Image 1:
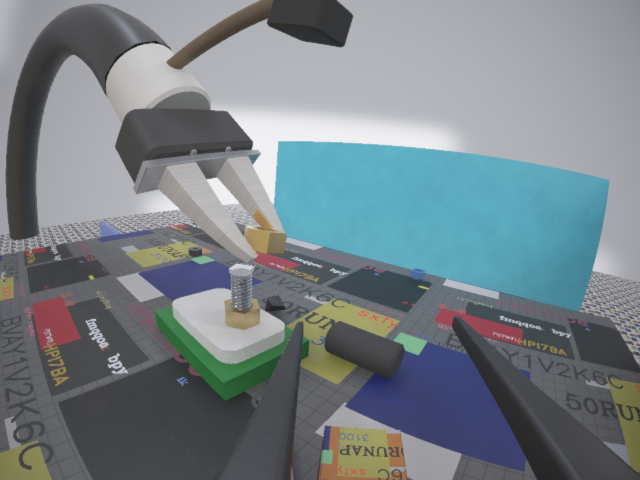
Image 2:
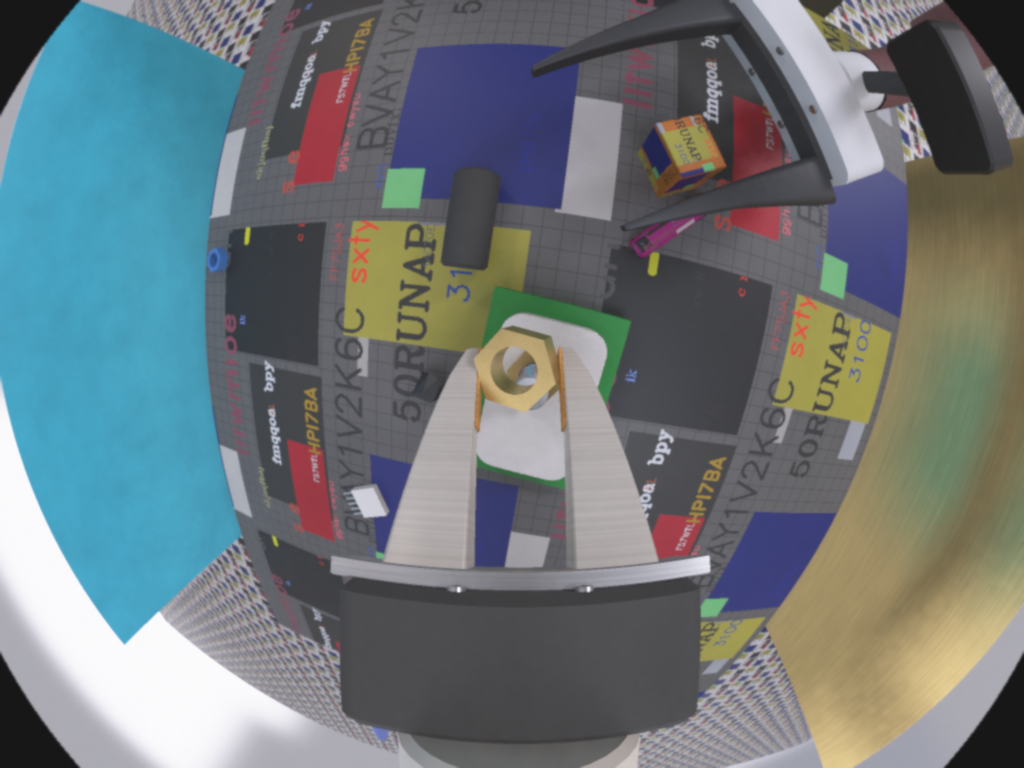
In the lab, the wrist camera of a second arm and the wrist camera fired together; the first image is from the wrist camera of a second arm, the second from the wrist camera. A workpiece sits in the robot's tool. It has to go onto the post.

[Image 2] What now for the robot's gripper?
Tilt the workpiece's tail end 10 deg right, pivoting on its leading end. Move the workpiece 1.2 mm right and 17.5 mm down in the image. Then slide it straight on.
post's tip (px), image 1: x=241, y=271
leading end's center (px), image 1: x=262, y=249
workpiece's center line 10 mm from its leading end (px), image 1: x=264, y=234
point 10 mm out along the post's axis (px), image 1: x=241, y=258
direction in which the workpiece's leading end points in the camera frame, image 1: [-0.18, 0.98, 0.08]
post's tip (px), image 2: x=530, y=393
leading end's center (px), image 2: x=524, y=363
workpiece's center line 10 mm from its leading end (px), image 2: x=516, y=369
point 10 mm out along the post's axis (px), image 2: x=528, y=400
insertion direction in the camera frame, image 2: [0.12, -0.26, 0.96]
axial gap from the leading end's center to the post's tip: 20.0 mm
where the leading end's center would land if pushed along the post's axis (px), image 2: x=528, y=354
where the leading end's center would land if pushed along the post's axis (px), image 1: x=261, y=277
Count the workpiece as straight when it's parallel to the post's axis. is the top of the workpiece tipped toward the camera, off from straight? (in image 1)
no
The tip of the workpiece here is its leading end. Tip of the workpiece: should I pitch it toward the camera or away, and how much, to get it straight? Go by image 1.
Away, 7°
